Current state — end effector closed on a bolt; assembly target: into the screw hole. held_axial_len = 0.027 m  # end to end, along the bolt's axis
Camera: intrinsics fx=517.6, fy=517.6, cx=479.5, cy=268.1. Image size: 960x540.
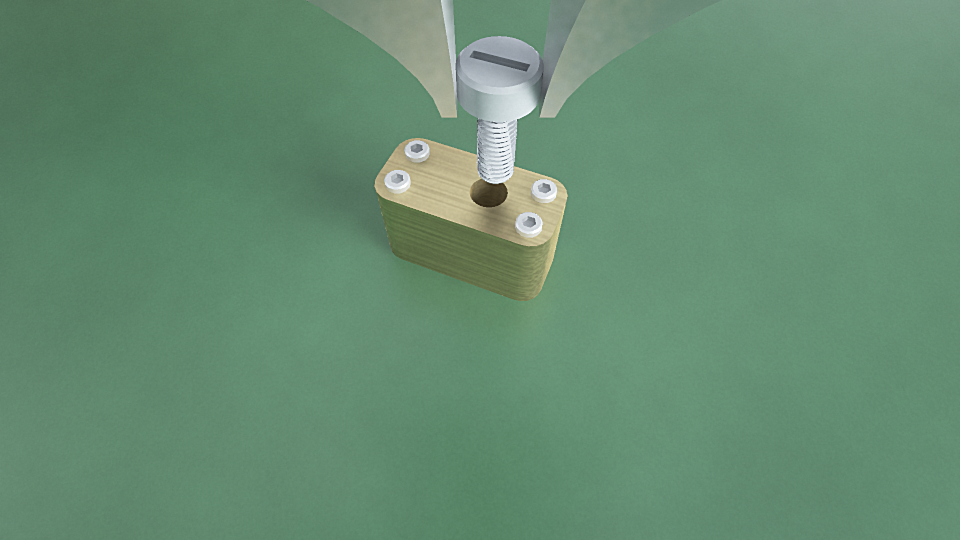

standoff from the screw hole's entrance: 6.6 mm
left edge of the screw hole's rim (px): [469, 191]

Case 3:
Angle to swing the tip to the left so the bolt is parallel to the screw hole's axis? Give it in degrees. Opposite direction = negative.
0
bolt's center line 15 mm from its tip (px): [497, 116]
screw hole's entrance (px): [488, 192]

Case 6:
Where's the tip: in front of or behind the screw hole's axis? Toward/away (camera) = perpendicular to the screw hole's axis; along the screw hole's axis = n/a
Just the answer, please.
behind

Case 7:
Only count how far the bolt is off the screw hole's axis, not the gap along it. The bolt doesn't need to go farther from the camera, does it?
No, it doesn't.
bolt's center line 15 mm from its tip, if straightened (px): [497, 116]
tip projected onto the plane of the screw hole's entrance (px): [494, 190]
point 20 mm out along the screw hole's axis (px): [490, 125]
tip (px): [495, 170]
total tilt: 0 degrees
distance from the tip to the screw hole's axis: 1.4 mm
